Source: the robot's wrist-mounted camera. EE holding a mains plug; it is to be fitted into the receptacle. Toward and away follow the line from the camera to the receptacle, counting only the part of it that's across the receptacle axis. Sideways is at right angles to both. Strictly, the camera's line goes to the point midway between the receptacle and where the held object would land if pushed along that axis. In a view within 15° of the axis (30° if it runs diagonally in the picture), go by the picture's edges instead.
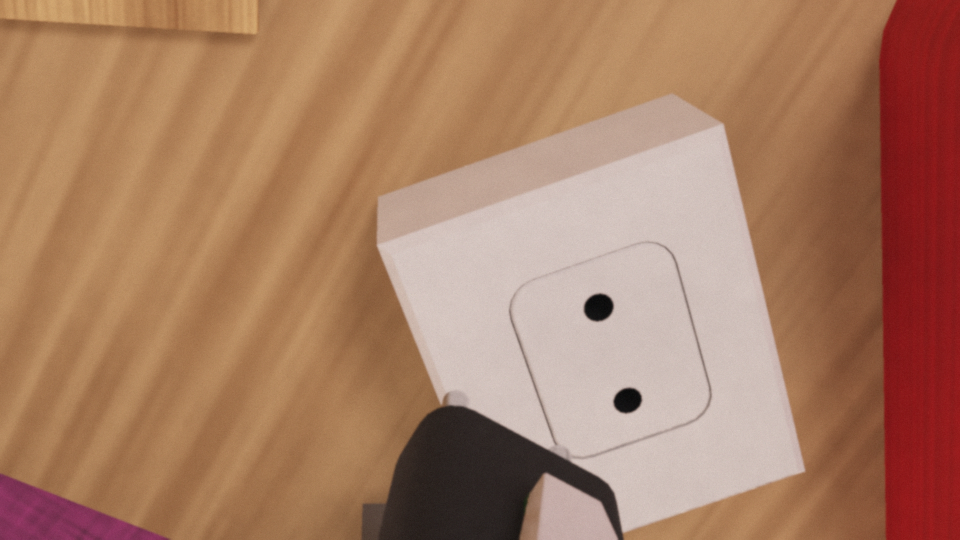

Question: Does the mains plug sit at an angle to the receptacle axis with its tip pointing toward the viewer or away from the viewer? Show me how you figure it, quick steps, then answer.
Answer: Tip at (507, 428)
20 mm back along its center line: (506, 496)
If it were straight, that would be at (525, 500)
The difference has a component of 10.2 px toward the viewer
At about 5.99 px/mm, that's 10.2 / 5.99 = 1.7 mm
Its back end leans asin(1.7 / 20) = 5° that way, so its tip points away from the viewer
Answer: away
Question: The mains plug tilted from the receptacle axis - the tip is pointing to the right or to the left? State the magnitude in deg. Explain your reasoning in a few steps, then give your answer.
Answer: Tip at (507, 428)
20 mm back along its center line: (506, 496)
If it were straight, that would be at (525, 500)
The difference has a component of 15.9 px to the left
At about 7.08 px/mm, that's 15.9 / 7.08 = 2.2 mm
Its back end leans asin(2.2 / 20) = 6° that way, so its tip points to the right
Answer: right, 6°
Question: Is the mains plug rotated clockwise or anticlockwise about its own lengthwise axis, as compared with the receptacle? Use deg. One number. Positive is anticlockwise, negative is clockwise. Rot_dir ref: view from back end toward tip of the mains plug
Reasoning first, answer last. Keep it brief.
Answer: Across its tip, its midline runs from (444, 394) to (568, 461)
Matched to the receptacle, that would run from (484, 365) to (529, 488)
So it's rolled about 42° anticlockwise
Answer: +42
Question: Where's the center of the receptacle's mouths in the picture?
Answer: (613, 355)
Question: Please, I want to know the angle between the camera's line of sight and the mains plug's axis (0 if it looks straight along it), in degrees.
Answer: 28°
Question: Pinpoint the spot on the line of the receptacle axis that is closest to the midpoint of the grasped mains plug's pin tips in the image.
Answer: (630, 386)
